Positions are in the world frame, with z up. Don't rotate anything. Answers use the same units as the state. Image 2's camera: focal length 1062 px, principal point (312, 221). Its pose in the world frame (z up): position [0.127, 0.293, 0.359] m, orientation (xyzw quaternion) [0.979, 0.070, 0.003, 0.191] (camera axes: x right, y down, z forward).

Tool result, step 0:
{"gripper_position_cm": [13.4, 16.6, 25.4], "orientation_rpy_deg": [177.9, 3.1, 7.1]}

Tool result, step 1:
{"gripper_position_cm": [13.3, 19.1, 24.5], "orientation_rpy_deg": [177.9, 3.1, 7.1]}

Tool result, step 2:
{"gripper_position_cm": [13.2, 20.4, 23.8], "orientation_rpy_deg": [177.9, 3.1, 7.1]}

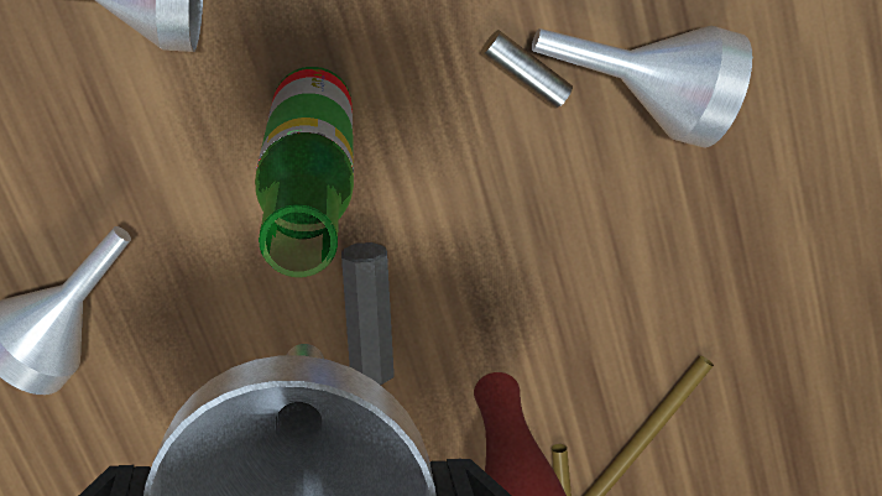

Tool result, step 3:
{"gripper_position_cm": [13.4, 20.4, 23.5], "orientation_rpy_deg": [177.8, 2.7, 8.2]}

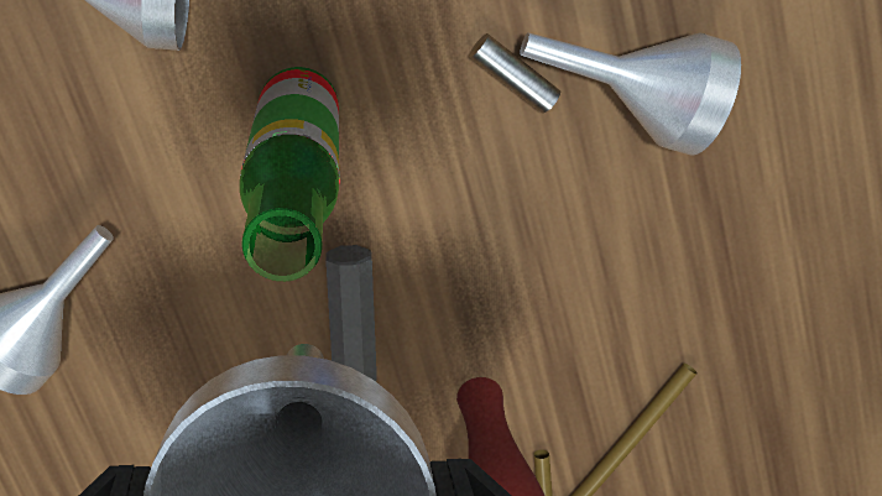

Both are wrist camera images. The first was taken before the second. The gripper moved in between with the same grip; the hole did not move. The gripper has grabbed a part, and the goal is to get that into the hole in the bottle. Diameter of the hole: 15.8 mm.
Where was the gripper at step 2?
[13.2, 20.4, 23.8]

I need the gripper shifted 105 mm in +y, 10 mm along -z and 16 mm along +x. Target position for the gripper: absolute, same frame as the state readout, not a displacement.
[15.0, 30.9, 22.5]

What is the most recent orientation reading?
[177.8, 2.7, 8.2]
